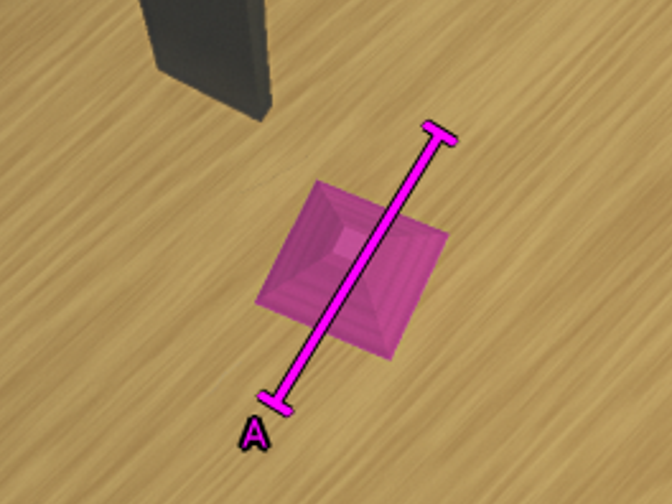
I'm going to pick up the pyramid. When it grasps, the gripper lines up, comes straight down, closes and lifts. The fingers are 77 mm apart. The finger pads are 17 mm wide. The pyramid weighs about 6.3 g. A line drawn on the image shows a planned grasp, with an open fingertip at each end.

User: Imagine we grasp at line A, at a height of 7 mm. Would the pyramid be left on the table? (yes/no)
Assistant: yes
